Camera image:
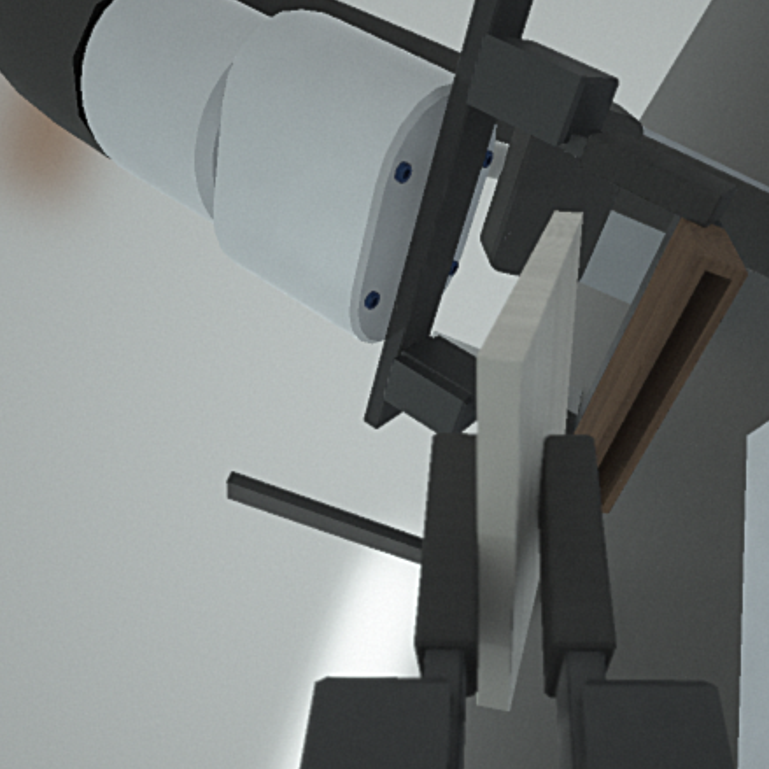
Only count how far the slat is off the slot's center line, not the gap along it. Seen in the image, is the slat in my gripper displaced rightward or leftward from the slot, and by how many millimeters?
Leftward, 17.9 mm
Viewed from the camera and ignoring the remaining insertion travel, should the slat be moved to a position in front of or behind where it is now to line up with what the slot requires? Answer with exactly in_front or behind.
behind
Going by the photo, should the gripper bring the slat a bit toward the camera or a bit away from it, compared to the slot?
A bit away from the camera, 11.9 mm.
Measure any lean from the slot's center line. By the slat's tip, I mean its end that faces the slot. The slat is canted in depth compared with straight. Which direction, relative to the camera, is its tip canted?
Away from the camera
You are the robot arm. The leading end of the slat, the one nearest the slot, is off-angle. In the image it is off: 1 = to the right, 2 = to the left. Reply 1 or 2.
1
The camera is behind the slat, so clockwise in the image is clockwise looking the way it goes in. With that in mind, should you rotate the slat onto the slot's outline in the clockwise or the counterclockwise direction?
Rotate it in the clockwise direction.
